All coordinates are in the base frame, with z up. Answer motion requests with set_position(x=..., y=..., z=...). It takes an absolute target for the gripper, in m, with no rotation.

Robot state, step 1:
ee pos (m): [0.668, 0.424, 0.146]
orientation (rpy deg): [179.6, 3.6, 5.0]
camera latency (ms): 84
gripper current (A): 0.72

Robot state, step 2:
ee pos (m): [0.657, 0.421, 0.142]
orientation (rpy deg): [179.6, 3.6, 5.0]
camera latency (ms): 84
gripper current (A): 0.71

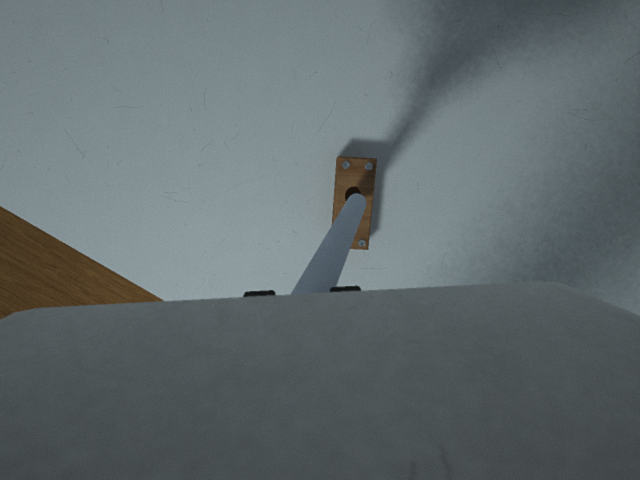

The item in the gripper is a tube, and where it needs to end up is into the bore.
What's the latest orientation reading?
[179.6, 3.6, 5.0]
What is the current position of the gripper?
[0.657, 0.421, 0.142]
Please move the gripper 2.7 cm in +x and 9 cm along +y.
set_position(x=0.684, y=0.511, z=0.142)
